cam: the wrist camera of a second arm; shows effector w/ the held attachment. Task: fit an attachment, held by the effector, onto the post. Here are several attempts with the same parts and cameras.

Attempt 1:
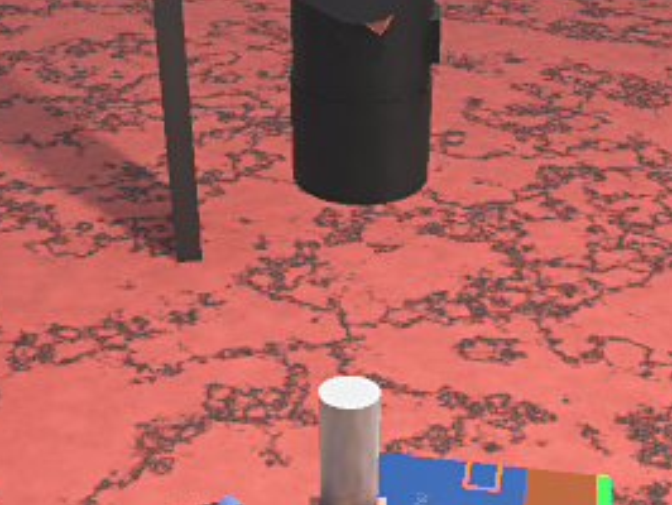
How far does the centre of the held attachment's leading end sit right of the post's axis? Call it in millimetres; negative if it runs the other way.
1

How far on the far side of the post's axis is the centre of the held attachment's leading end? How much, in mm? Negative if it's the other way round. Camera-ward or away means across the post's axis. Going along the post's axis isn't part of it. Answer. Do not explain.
-4

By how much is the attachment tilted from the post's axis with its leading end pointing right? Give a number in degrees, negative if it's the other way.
0

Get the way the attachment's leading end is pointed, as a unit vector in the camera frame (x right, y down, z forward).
[-0.01, 0.74, 0.67]

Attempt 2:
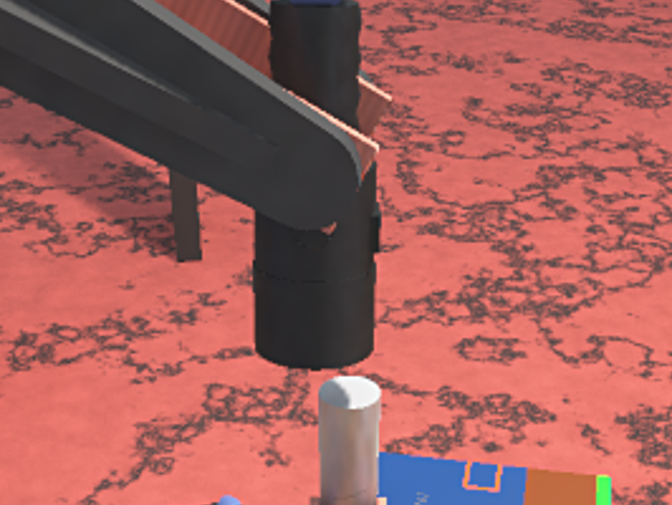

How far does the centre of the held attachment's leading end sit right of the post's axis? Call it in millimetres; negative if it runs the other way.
-4

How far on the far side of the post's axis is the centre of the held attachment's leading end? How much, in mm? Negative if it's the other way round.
0

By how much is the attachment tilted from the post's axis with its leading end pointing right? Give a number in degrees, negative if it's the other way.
0

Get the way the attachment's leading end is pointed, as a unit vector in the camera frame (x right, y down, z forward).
[-0.02, 0.86, 0.51]

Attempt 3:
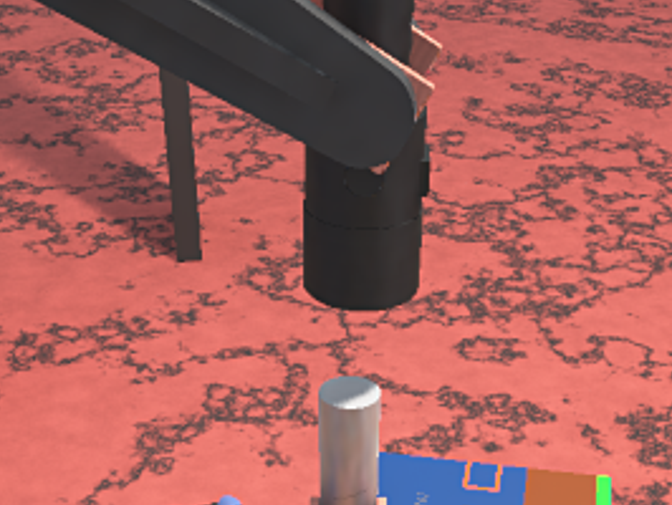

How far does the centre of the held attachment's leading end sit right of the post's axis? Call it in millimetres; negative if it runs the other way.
1

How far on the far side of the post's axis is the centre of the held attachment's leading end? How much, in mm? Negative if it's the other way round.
7

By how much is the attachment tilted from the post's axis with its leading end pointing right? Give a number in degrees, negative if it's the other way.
0

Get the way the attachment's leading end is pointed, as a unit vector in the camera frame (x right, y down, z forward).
[-0.03, 0.78, 0.62]

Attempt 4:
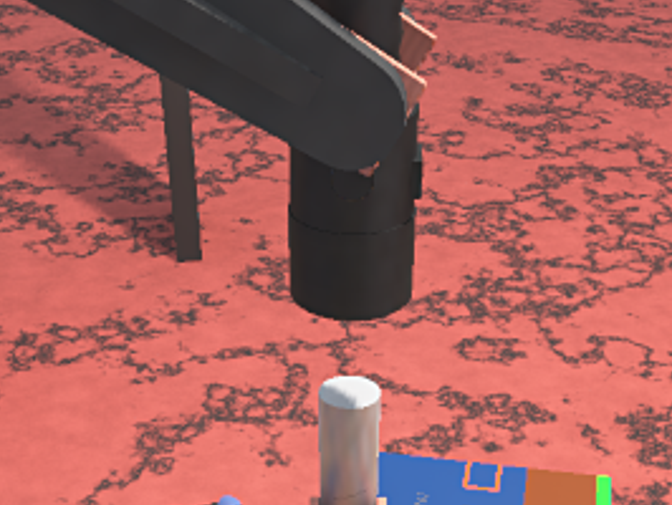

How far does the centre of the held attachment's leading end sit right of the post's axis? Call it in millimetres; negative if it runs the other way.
0

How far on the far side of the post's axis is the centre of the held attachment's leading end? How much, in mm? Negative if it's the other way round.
0

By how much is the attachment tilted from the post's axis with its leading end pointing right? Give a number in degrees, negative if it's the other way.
0

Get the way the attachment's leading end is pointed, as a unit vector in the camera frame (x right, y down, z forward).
[-0.02, 0.77, 0.64]

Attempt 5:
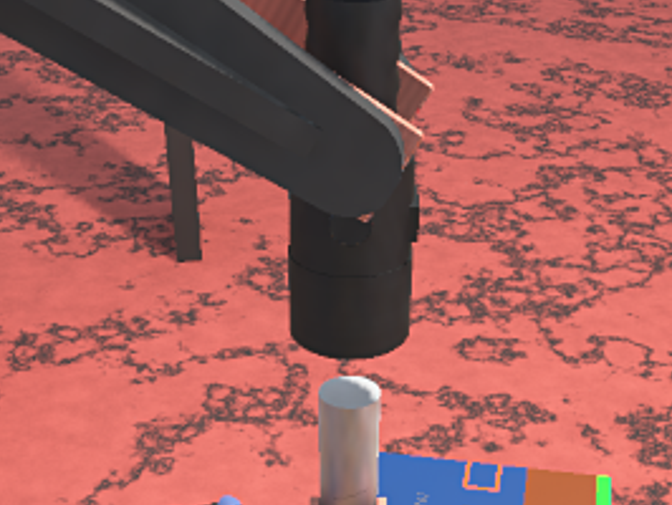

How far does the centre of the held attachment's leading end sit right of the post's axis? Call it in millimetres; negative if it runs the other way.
0

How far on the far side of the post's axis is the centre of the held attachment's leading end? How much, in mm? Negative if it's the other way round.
0

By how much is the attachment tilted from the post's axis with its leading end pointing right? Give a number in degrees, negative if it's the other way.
0

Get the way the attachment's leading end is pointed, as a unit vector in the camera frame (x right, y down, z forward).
[-0.02, 0.77, 0.64]

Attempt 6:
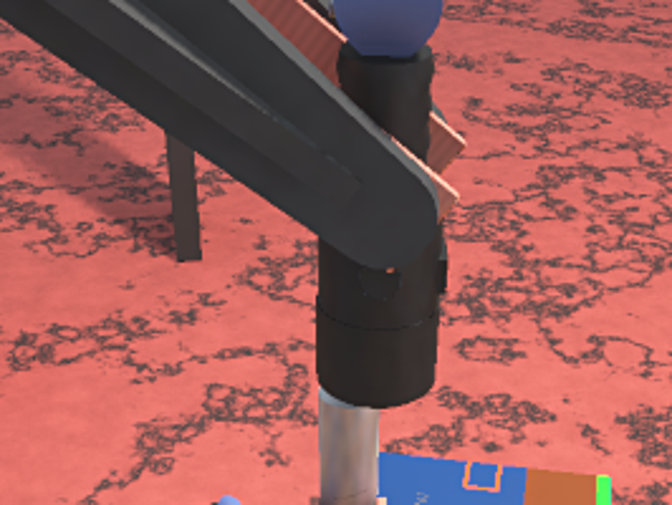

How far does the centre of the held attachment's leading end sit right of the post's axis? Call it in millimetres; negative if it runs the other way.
3

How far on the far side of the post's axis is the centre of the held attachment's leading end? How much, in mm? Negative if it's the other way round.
-2

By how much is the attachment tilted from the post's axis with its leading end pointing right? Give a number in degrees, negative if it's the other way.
0

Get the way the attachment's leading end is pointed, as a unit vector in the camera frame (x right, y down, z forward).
[-0.02, 0.76, 0.65]
